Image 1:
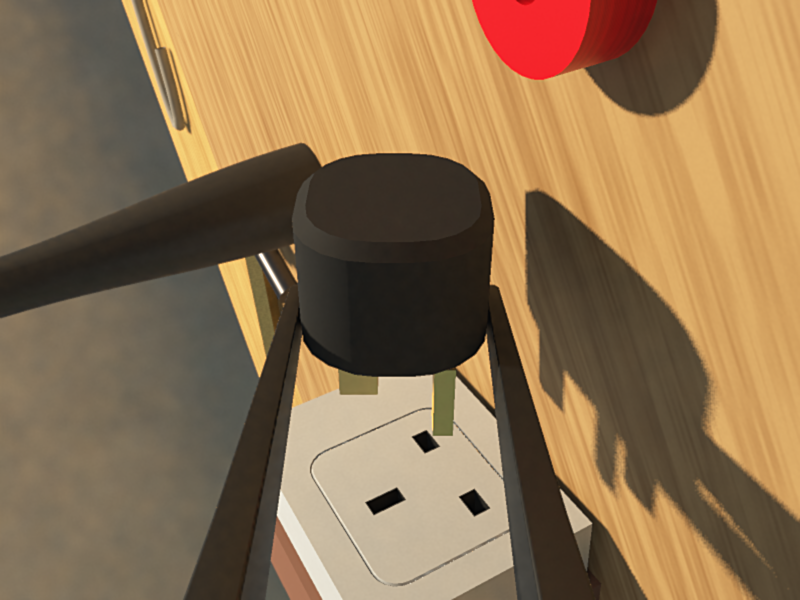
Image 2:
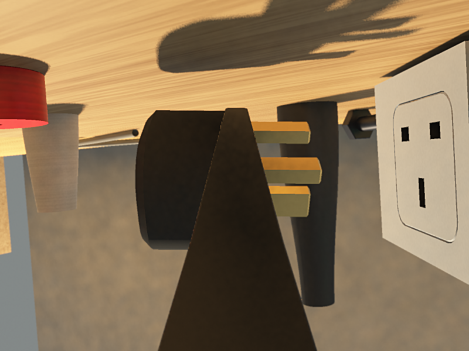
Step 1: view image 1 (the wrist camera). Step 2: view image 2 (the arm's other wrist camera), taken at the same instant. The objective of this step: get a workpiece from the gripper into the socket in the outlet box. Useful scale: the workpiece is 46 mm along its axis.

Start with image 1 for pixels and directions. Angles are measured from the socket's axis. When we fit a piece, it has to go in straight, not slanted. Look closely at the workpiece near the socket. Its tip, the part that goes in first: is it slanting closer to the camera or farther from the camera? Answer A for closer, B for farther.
A

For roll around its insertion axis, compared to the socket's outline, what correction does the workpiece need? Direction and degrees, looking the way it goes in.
Counterclockwise 29°

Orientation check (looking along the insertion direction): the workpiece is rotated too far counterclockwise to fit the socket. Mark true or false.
False

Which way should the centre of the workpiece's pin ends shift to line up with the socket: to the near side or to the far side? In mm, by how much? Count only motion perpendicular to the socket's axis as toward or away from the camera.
Near side, 0.5 mm

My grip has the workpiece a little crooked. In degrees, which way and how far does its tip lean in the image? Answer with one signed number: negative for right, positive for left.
4°

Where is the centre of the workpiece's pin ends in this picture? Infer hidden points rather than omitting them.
x=394, y=390

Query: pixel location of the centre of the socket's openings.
x=414, y=487

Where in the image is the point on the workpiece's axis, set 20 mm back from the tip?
x=394, y=313

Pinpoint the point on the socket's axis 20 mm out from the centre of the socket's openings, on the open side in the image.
x=408, y=426

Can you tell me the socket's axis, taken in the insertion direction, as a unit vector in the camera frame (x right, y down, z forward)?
[0.06, 0.79, 0.60]

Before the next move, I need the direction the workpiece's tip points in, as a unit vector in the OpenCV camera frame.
[0.00, 0.82, 0.58]

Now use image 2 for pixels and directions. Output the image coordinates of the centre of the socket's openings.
x=420, y=166

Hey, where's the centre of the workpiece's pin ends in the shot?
x=310, y=179

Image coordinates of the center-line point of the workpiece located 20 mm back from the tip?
x=240, y=179

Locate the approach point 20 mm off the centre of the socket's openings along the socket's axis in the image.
x=349, y=170

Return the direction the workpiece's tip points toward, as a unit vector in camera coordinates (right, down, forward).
[1.00, 0.01, 0.00]

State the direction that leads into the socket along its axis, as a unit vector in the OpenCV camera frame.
[1.00, -0.07, 0.00]

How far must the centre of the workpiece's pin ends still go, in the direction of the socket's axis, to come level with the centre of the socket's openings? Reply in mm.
30.8 mm

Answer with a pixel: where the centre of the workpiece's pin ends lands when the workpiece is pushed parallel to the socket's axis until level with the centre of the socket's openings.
x=418, y=172

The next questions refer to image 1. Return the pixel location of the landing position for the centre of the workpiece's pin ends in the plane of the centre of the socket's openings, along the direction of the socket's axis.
x=404, y=486

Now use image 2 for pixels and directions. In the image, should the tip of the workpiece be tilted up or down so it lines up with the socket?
up

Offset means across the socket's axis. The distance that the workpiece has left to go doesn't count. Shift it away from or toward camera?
Toward

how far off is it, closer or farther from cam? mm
farther, 1.5 mm
